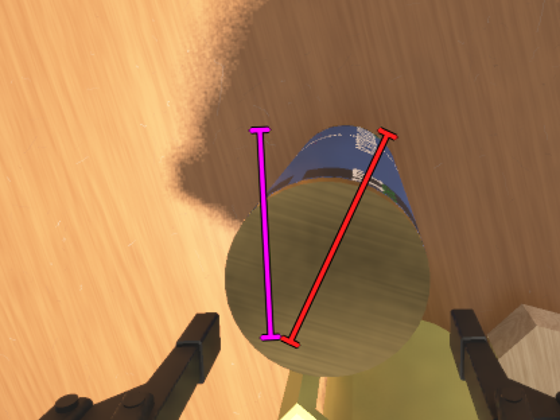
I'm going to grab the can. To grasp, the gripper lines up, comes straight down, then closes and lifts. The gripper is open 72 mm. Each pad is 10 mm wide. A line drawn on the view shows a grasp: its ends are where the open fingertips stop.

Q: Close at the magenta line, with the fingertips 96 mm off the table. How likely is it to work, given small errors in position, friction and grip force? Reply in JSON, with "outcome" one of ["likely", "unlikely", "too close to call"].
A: {"outcome": "unlikely"}
